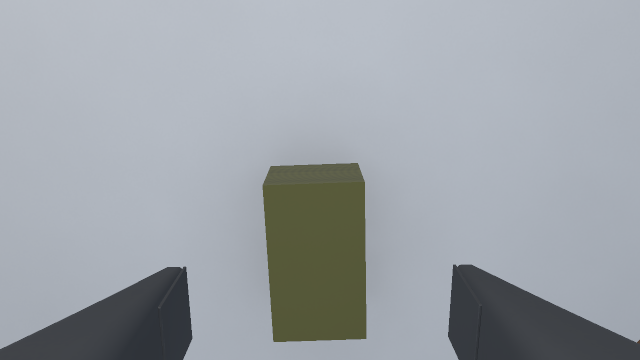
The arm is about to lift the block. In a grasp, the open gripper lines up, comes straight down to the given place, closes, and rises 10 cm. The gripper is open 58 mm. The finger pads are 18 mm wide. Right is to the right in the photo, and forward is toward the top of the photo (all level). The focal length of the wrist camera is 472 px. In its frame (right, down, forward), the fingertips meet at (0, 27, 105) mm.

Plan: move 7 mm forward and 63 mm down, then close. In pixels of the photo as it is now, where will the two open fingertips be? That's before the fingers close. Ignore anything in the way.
(234, 193) and (401, 192)

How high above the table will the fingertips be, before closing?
5 mm

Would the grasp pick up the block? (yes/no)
yes

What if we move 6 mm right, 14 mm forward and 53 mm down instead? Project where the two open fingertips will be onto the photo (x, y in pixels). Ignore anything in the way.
(248, 180) and (427, 179)

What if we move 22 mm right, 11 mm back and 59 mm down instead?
(299, 245) and (465, 243)
